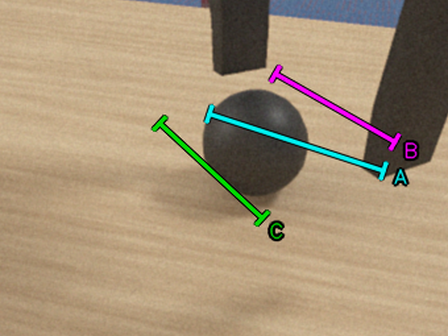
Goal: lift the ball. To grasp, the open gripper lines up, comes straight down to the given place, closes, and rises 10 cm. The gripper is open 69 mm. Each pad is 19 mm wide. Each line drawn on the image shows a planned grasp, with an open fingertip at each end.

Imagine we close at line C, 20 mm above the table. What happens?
A finger catches its edge, and pushes it aside.
